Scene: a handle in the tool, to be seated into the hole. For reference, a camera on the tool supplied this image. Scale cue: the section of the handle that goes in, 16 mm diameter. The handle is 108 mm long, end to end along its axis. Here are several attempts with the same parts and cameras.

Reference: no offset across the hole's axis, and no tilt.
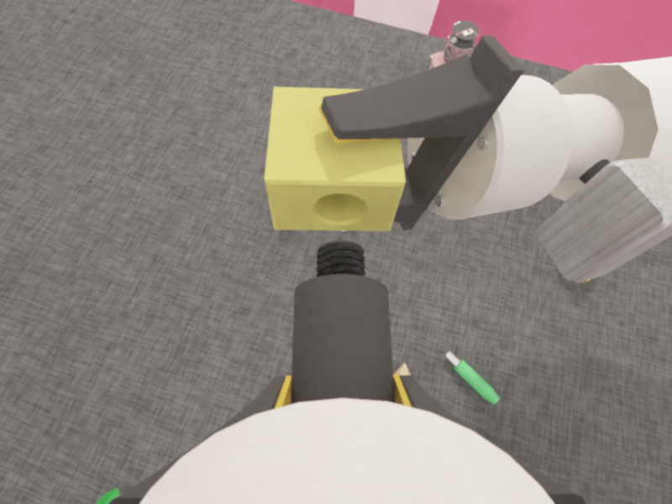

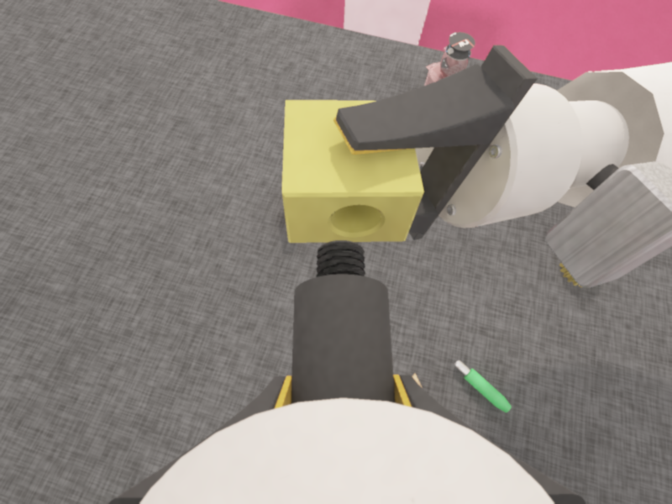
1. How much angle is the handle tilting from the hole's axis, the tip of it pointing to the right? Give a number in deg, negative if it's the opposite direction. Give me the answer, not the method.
2
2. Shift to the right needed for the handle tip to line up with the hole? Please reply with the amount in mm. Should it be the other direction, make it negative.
6.0
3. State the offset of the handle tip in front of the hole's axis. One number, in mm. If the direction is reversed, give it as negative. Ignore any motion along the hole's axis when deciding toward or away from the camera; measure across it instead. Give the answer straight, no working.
0.9
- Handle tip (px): (340, 251)

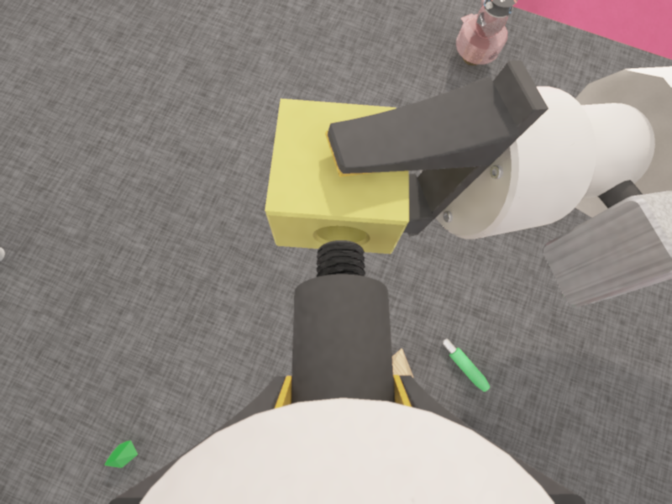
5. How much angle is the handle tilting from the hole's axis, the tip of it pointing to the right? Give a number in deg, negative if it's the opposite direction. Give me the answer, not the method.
-4
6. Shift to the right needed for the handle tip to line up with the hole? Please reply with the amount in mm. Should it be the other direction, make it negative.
0.0
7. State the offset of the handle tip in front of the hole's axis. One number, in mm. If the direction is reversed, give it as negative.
4.2
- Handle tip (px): (340, 251)

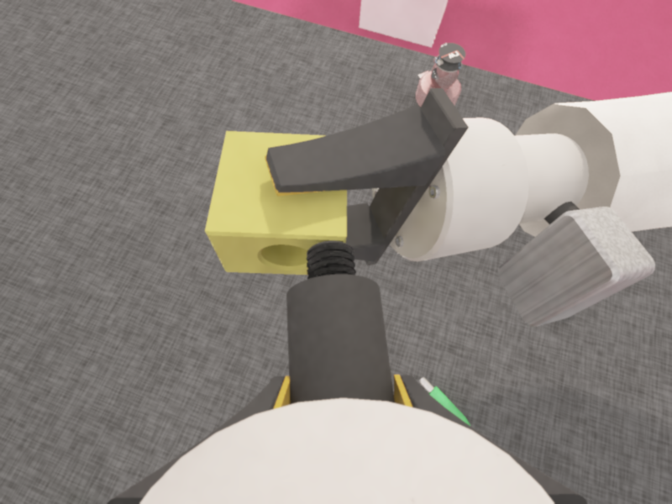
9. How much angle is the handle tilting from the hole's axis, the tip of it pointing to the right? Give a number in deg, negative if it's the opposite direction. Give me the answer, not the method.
-6
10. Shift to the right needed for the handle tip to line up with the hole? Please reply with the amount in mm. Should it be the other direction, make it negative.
-14.7
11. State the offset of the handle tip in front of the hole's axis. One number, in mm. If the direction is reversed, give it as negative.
9.2
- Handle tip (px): (329, 251)

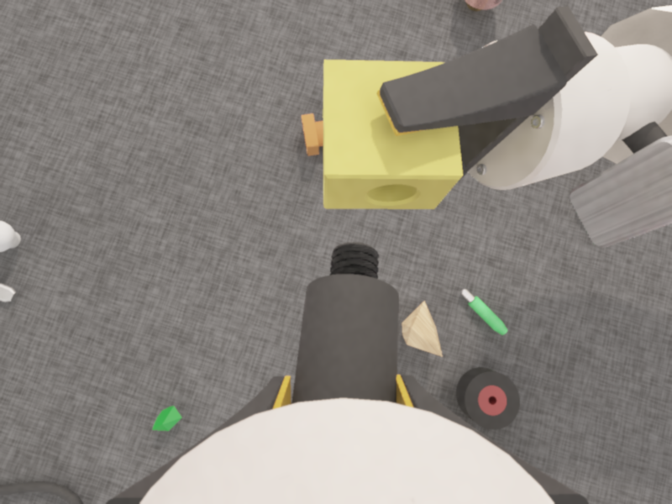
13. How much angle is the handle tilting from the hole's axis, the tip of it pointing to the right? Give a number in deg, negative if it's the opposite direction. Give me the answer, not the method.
4
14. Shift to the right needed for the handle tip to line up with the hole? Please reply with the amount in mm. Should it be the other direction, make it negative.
13.4
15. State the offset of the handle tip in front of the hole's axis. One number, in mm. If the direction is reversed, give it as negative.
5.6
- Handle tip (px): (355, 253)

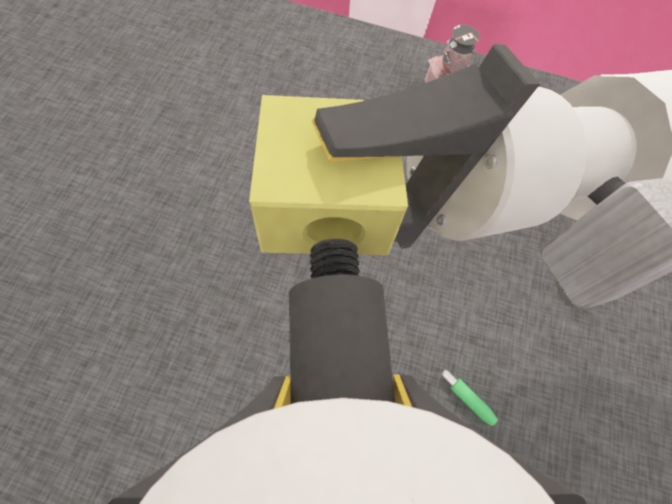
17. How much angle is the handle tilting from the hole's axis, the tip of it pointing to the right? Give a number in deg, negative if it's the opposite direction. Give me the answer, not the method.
-3
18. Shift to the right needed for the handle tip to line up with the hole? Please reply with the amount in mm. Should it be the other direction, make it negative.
0.1
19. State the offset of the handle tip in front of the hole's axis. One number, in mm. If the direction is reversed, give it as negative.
-5.5
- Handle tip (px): (333, 249)

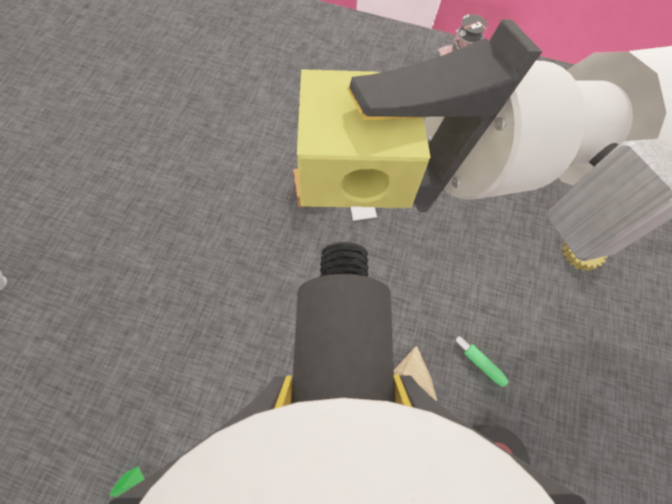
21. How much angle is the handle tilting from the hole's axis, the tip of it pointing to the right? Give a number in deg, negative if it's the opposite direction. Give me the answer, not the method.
1
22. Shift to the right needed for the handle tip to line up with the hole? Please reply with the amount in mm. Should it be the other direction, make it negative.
8.3
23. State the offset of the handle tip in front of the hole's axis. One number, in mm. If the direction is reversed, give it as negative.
0.9
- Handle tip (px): (344, 252)

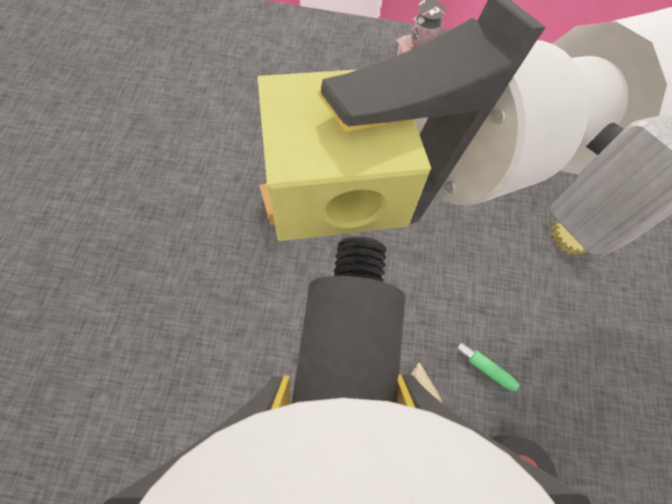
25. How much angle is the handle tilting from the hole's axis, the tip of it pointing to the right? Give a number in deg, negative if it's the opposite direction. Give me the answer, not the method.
17
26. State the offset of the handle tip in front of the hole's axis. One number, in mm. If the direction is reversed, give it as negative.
-9.8
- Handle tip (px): (362, 245)
